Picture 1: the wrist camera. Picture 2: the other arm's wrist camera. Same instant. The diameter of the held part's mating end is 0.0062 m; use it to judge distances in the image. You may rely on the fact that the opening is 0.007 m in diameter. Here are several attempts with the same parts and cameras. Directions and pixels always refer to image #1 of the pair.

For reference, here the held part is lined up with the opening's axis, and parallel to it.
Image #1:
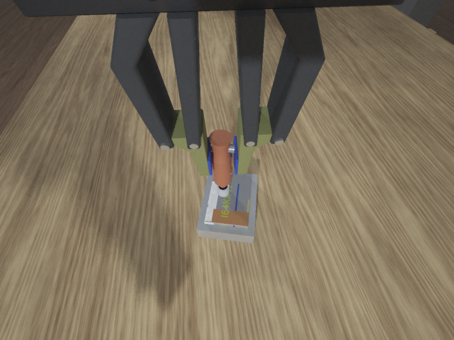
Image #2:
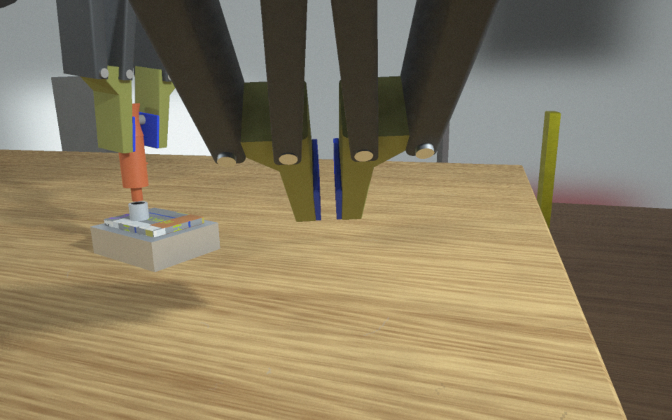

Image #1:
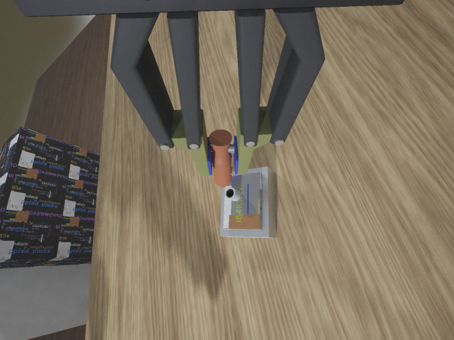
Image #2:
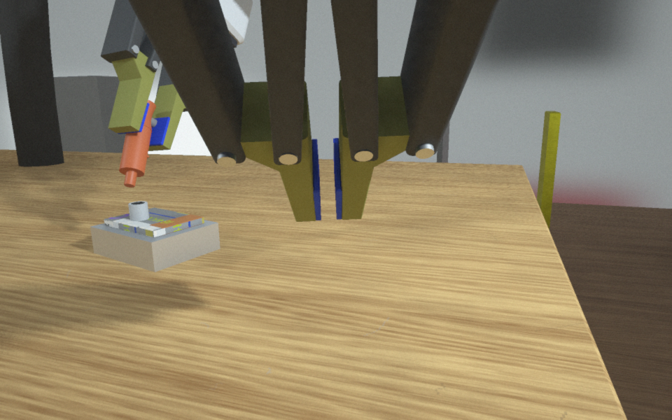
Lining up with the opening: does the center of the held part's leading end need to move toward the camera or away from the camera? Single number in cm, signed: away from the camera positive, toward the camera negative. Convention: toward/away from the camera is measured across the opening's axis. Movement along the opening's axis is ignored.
-0.30
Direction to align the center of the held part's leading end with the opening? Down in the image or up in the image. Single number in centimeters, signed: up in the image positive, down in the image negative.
-0.42
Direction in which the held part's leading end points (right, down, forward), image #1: [0.01, 0.58, 0.81]
